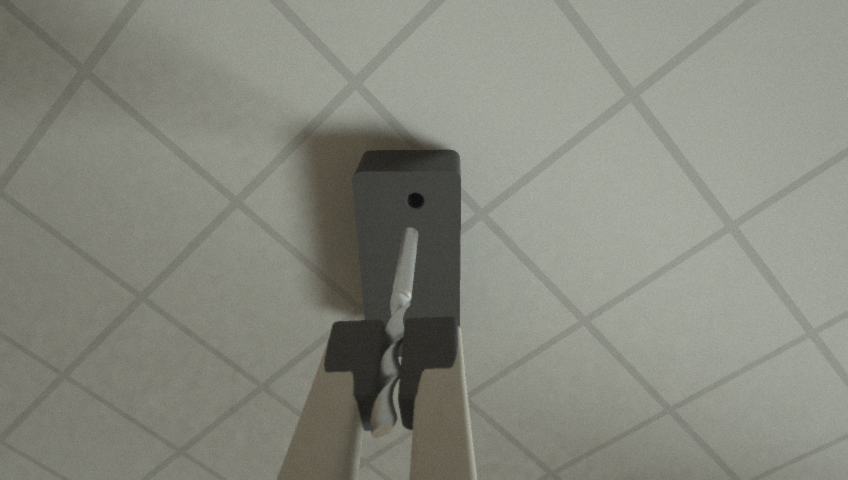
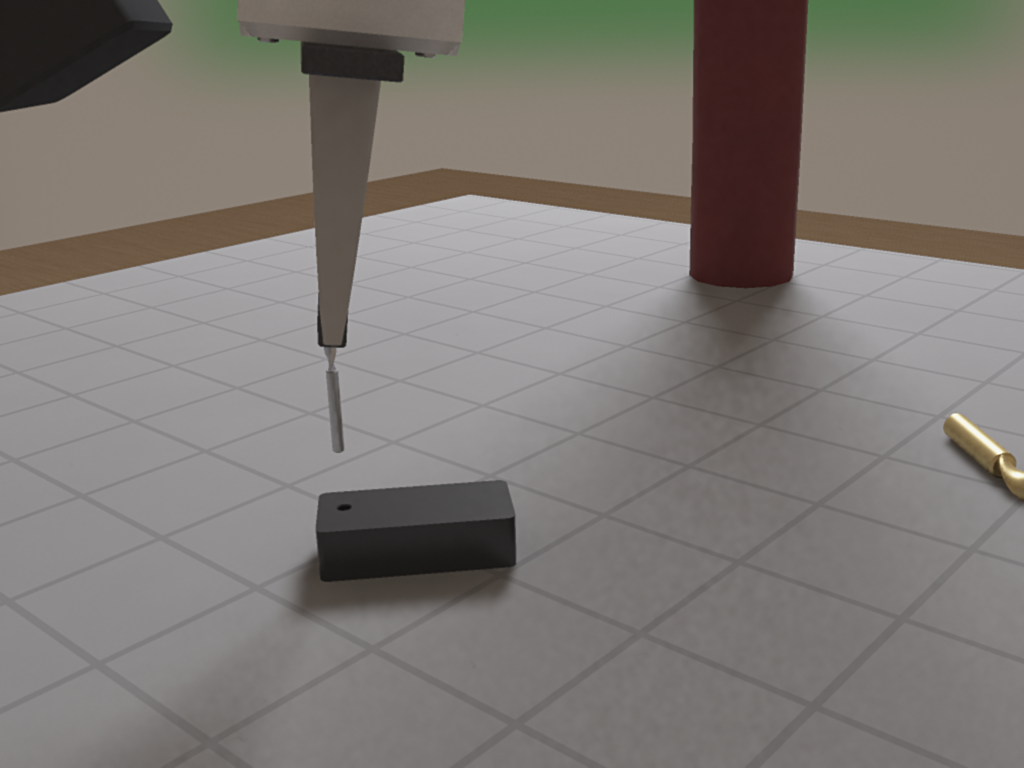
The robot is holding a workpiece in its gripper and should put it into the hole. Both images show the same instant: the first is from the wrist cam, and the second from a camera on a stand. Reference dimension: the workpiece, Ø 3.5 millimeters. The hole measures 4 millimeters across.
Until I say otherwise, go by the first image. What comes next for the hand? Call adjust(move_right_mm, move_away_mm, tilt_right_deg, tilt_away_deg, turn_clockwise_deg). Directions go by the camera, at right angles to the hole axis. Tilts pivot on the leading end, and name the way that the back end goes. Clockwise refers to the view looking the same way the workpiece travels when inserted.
adjust(0.0, 0.1, 0, 0, 0)
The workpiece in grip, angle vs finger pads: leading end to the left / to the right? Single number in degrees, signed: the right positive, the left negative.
0
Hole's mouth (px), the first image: [415, 201]
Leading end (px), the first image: [410, 233]
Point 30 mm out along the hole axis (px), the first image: [406, 263]
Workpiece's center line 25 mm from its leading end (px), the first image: [401, 299]
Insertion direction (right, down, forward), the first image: [0.04, -0.47, 0.88]
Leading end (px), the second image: [338, 451]
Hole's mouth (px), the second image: [344, 507]
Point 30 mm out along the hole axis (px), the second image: [335, 410]
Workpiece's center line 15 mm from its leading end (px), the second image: [334, 401]
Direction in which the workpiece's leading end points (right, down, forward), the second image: [0.02, 0.94, 0.34]
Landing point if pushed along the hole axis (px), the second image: [343, 507]
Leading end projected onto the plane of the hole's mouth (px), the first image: [415, 200]
